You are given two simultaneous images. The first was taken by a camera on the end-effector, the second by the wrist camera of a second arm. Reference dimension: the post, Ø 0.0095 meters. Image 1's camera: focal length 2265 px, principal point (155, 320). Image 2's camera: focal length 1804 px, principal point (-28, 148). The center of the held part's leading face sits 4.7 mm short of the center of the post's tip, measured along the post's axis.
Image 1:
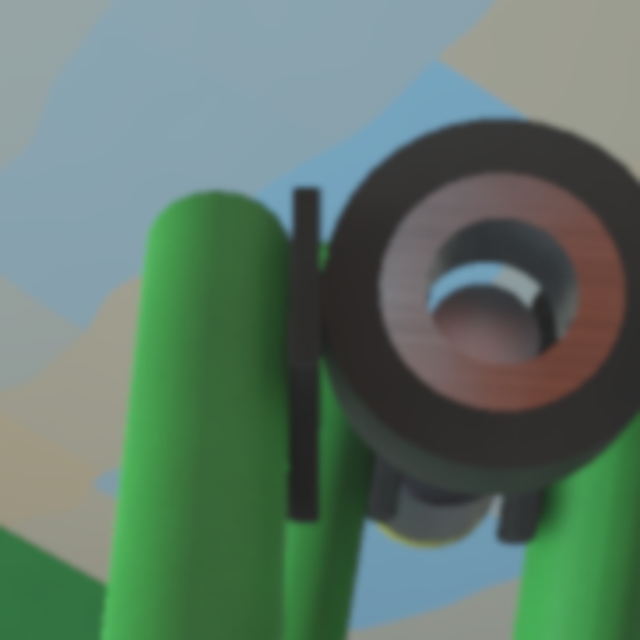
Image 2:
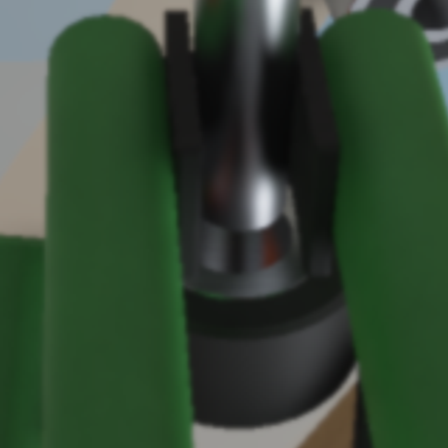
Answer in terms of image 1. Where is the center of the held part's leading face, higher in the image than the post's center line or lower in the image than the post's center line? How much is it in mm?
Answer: 0.4 mm lower
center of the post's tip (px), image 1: (482, 338)
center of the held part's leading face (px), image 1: (486, 331)
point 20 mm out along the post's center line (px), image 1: (503, 284)
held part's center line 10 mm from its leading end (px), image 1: (497, 304)
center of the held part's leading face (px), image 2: (235, 232)
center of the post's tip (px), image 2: (237, 196)
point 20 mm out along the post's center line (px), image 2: (231, 330)
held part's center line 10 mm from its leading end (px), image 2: (232, 298)
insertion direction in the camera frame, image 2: [-0.07, -0.73, -0.68]
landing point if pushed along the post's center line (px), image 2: (237, 199)
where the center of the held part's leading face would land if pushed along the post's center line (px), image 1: (482, 342)
